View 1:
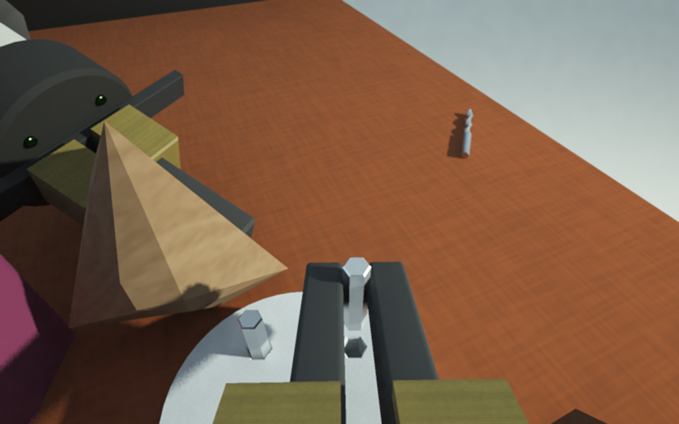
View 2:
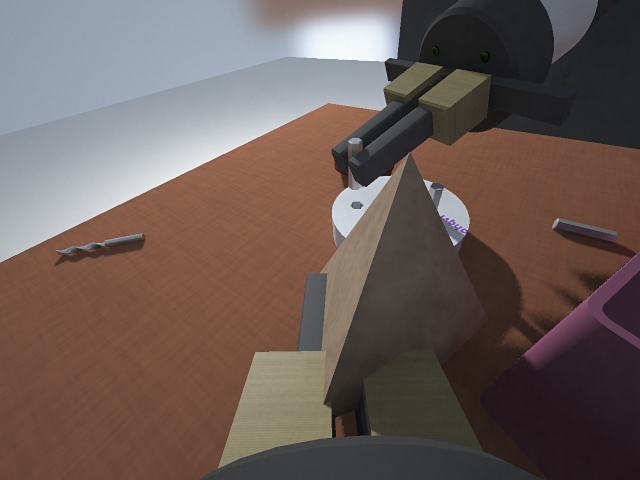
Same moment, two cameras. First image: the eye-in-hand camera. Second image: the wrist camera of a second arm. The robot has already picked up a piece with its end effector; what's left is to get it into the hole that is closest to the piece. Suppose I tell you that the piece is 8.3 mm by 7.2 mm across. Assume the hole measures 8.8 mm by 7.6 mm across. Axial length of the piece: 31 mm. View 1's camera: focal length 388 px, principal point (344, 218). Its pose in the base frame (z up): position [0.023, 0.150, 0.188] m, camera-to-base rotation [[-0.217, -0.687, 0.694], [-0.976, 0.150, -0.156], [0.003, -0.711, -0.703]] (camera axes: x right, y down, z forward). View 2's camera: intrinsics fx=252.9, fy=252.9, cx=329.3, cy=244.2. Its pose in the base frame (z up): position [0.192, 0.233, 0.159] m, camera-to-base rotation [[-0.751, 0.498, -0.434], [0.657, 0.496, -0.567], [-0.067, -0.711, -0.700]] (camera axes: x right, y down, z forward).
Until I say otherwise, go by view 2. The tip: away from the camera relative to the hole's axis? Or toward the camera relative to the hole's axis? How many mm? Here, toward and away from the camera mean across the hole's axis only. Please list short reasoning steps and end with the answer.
View 2: tip at (355, 187), hole at (357, 205)
View 1: tip at (354, 321), hole at (353, 347)
Let g be the gap along the axis, d the offset away from view 2's camera, and s the offset to the right in view 2
s ≈ -1.3 mm
In view 2 it looks 11.5 mm out along the axis: 0.81 g + 0.59 d = 11.5
In view 1 it looks -0.2 mm across the axis (right is positive): 0.87 d - 0.5 s = -0.2
Solving: g = 14.9 mm, d = -1.0 mm
Final answer: toward, 1.0 mm
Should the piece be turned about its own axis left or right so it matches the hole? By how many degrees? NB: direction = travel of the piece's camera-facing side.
0°
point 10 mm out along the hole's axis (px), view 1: (354, 333)
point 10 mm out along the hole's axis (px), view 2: (357, 192)
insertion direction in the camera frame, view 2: [0.07, 0.71, 0.70]
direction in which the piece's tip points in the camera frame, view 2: [0.07, 0.71, 0.70]
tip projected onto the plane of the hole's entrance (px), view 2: (355, 206)
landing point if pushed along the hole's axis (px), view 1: (353, 342)
